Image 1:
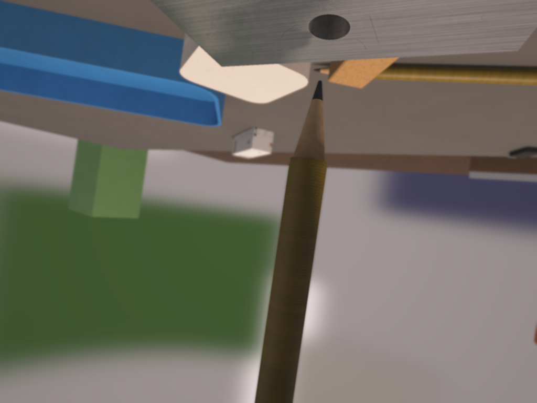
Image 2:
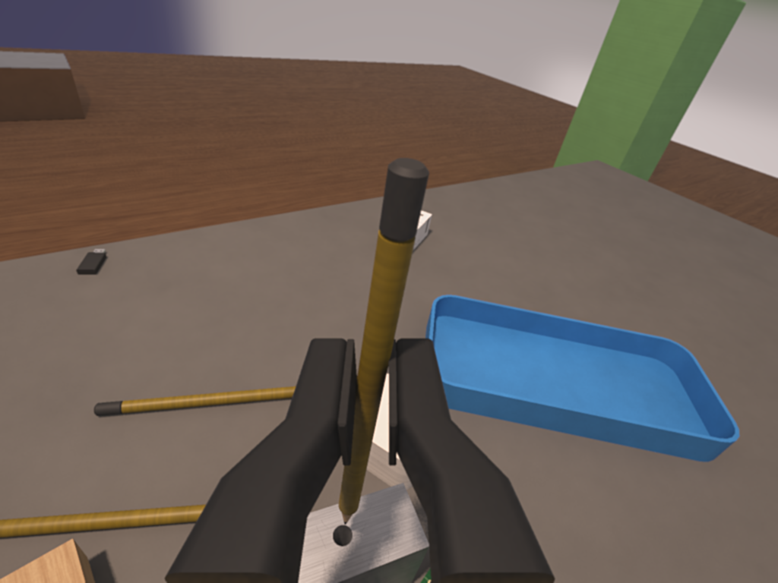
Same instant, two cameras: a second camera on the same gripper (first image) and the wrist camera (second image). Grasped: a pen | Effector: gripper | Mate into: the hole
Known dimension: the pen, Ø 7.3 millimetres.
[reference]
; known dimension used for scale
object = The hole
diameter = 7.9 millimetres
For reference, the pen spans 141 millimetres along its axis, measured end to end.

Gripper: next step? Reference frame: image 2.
It's lined up and straight, so guide it straight in.
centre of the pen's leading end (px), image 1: (320, 81)
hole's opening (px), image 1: (329, 28)
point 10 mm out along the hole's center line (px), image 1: (321, 79)
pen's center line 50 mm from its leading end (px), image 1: (282, 338)
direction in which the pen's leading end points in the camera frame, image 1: [0.14, -0.99, 0.00]
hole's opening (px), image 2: (342, 535)
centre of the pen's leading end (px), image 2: (345, 523)
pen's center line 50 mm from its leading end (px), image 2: (358, 451)
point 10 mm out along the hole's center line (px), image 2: (344, 524)
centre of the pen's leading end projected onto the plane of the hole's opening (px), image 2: (343, 535)
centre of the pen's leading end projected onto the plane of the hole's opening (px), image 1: (327, 28)
